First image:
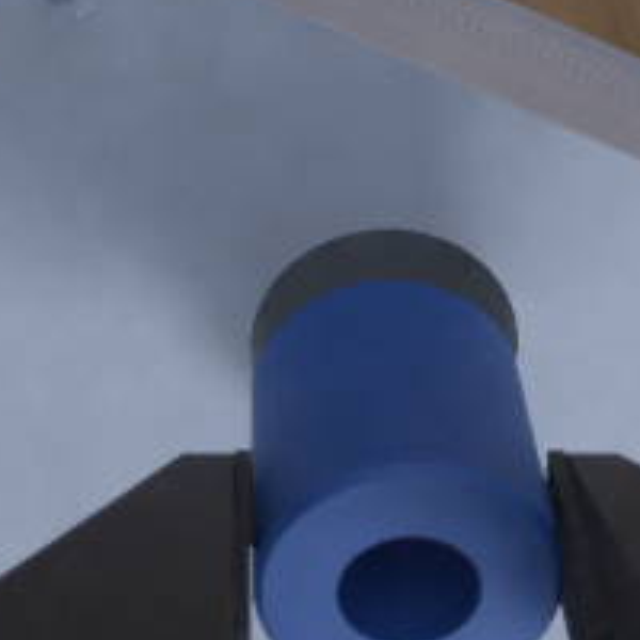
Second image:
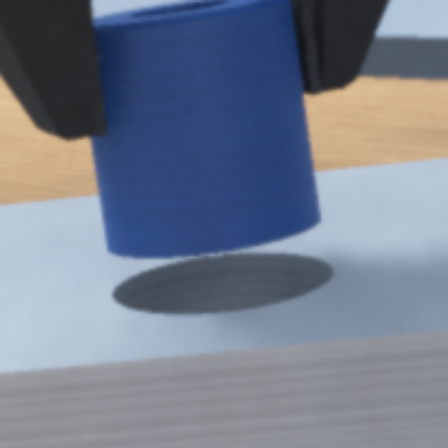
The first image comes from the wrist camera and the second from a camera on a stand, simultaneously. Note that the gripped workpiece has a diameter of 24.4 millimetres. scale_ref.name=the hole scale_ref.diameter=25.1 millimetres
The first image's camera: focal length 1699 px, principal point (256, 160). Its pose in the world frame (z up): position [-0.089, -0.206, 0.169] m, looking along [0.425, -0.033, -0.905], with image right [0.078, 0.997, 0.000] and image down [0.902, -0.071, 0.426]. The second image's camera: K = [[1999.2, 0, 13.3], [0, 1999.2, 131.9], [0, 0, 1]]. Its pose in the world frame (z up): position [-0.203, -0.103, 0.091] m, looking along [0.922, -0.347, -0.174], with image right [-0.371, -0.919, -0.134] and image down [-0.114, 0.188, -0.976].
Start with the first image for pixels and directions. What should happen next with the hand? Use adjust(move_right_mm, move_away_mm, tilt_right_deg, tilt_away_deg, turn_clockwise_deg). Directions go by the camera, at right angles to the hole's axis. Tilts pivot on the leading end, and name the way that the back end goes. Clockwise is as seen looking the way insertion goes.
adjust(0.5, -1.5, 0, -3, 0)
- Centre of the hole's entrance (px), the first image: (384, 347)
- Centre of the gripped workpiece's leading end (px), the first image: (384, 393)
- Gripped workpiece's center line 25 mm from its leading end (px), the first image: (408, 585)
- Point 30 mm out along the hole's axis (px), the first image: (410, 551)
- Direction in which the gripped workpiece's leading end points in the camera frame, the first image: [-0.01, -0.48, 0.88]
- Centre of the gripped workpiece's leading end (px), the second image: (213, 233)
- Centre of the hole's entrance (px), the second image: (222, 282)
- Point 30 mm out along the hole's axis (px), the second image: (190, 20)
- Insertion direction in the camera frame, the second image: [0.13, 0.98, 0.17]
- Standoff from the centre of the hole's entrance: 5.4 mm
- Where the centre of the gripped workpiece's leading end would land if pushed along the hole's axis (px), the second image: (219, 278)
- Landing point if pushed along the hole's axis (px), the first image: (380, 361)
